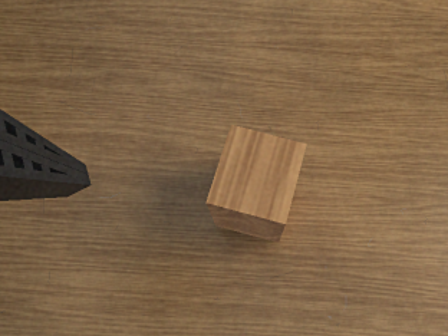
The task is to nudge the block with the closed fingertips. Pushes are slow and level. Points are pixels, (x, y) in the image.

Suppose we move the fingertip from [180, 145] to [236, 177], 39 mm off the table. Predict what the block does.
It slides along with almost no turn.
